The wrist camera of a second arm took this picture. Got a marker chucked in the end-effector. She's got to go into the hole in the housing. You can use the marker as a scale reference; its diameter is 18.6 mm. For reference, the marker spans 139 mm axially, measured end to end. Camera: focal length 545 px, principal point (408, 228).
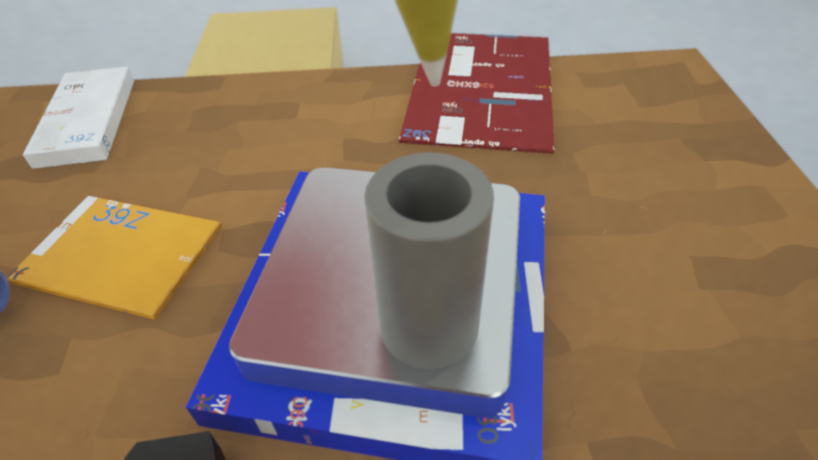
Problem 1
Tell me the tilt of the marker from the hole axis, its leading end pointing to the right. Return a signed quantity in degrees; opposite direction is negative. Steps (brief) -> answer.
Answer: Leading end at (435, 83)
10 mm back along its center line: (431, 40)
If it were straight, that would be at (435, 35)
The difference has a component of 4.4 px to the left
At about 5.4 px/mm, that's 4.4 / 5.4 = 0.8 mm
Its upper end leans asin(0.8 / 10) = 5° that way, so its leading end points to the right
=> 5
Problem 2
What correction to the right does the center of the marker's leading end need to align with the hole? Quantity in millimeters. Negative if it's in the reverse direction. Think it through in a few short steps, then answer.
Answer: Leading end at (435, 83), hole at (428, 192)
Gap along the axis ≈ 25.2 mm
Pushed straight in, it lands at (434, 178)
Its miss has a component of 5.4 px to the right
Scale that way ≈ 4.35 px/mm
Offset = 5.4 / 4.35 = 1.2 mm
=> -1.2
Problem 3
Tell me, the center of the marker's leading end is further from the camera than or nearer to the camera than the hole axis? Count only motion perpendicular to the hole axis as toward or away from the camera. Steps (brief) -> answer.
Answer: Leading end at (435, 83), hole at (428, 192)
Gap along the axis ≈ 25.2 mm
Pushed straight in, it lands at (434, 178)
Its miss has a component of 13.3 px further from the camera
Scale that way ≈ 2.91 px/mm
Offset = 13.3 / 2.91 = 4.6 mm
=> Further
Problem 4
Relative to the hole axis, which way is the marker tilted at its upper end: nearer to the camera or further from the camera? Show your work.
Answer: If it were straight, the marker would be seen about 59° from end-on
It's seen about 51° from end-on
Its upper end leans 59 - 51 = 8° nearer to the camera, so its leading end points further from the camera
=> Nearer
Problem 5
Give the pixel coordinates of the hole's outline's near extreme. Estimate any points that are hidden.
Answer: (428, 222)
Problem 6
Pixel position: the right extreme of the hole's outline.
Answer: (471, 192)
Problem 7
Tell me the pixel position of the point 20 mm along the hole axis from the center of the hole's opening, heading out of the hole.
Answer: (428, 118)
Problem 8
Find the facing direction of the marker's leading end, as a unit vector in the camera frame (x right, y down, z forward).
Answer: [0.11, 0.58, 0.81]
